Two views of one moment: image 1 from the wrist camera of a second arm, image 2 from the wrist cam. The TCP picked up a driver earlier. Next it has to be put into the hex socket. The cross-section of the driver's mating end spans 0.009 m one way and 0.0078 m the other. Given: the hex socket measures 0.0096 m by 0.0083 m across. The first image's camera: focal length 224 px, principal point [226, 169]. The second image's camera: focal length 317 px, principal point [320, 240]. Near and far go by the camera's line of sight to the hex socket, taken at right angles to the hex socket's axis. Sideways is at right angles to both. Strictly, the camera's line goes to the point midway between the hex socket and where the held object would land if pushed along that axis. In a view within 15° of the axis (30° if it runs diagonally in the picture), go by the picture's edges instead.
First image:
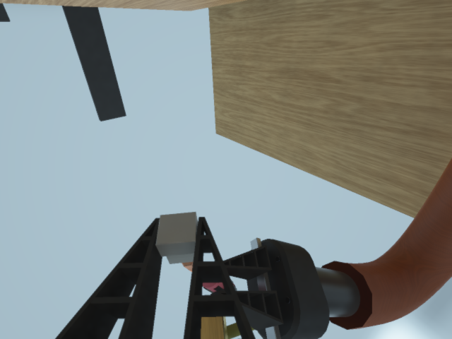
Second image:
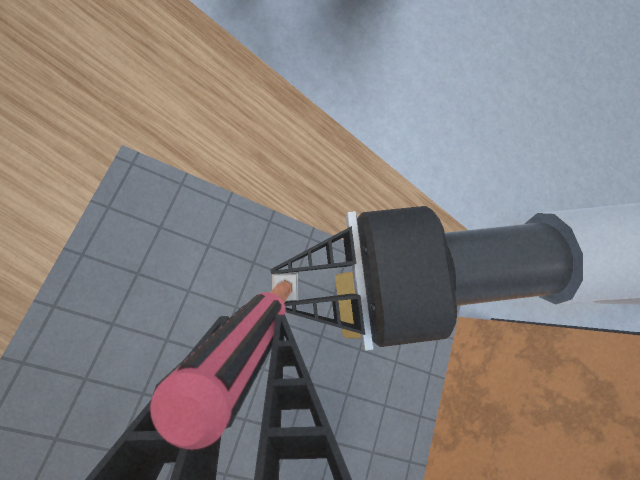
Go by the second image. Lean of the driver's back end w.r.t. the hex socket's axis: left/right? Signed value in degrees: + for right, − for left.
-9
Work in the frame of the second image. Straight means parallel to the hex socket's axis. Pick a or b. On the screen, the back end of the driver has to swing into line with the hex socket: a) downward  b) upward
b
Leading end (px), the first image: [187, 258]
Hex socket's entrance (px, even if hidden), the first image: [184, 250]
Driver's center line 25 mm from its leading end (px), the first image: [200, 268]
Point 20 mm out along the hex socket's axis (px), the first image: [189, 266]
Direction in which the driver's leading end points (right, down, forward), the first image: [-0.21, -0.58, -0.79]
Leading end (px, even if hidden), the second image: [284, 287]
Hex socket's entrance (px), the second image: [284, 287]
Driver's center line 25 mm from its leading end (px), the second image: [276, 298]
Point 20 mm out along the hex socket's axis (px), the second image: [284, 288]
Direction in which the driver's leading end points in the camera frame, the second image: [0.06, -0.07, 1.00]
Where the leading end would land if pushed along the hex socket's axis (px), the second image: [284, 287]
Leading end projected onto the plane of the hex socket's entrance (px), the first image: [184, 250]
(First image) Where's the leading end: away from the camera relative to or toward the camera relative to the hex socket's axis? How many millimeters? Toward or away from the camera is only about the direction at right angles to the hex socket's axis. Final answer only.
0.1 mm away
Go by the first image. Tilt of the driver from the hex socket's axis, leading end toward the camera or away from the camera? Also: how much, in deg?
5° toward
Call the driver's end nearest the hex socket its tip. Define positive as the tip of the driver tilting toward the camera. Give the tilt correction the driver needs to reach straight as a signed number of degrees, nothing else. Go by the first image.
-5
